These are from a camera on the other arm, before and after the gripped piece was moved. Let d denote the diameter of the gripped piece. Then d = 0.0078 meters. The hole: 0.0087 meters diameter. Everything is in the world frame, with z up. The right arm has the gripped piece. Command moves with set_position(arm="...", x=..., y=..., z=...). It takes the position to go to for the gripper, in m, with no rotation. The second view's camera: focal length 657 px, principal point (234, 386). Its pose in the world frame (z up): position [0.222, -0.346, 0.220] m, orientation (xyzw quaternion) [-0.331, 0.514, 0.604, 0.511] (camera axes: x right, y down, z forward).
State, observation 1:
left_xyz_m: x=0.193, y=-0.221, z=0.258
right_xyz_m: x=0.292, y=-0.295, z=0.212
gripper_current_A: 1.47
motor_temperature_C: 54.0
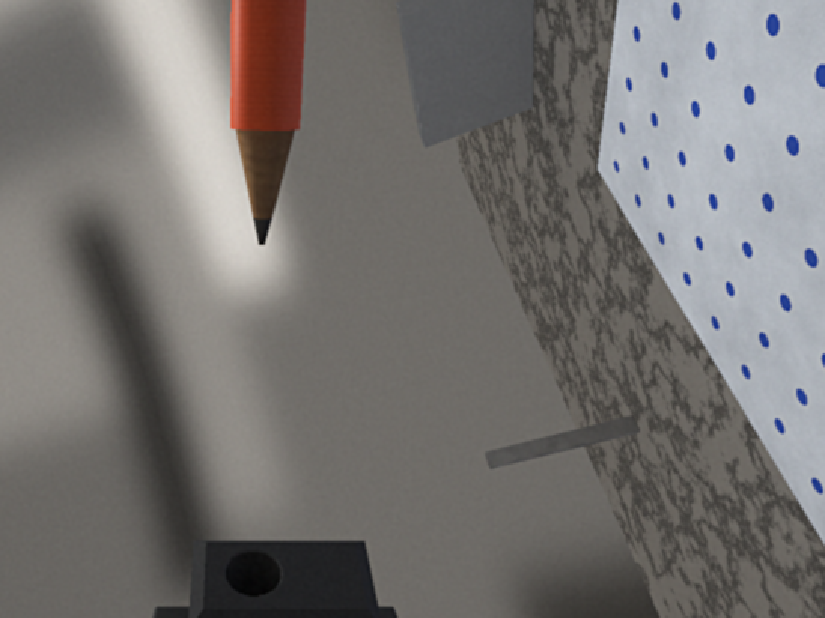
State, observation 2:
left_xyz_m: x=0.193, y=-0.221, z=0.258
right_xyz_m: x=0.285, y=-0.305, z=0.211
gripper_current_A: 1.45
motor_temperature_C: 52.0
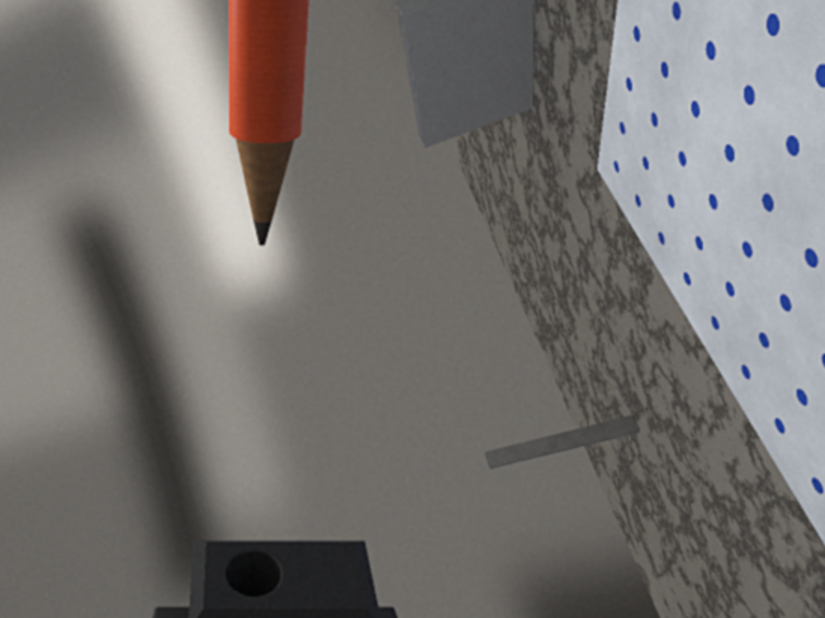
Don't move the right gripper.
set_position(arm="right", x=0.285, y=-0.305, z=0.211)

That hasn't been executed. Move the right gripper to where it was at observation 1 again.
set_position(arm="right", x=0.292, y=-0.295, z=0.212)
